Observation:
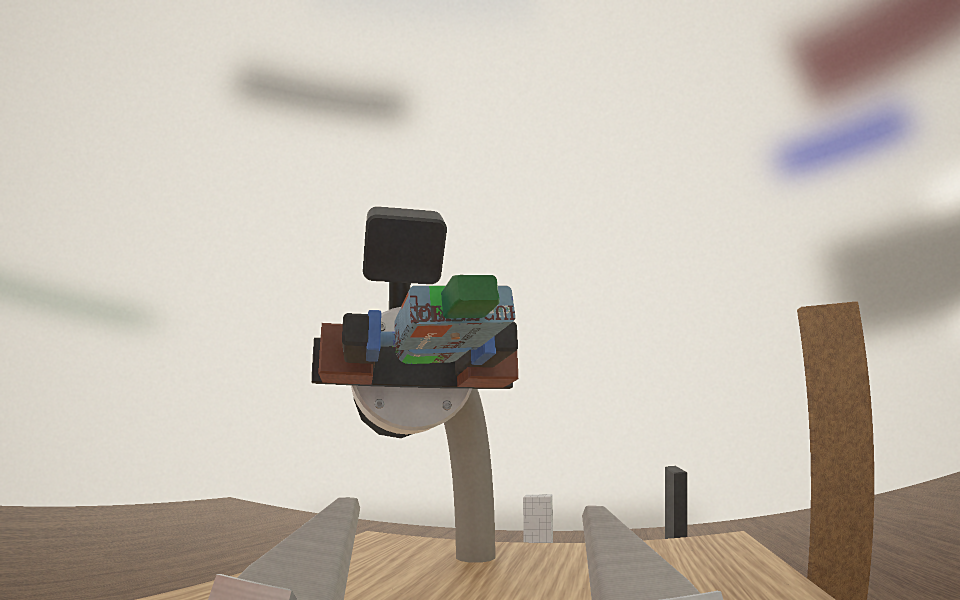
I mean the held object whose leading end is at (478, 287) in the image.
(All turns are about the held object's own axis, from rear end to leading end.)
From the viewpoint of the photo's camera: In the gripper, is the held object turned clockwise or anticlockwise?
anticlockwise
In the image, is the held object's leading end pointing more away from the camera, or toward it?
toward
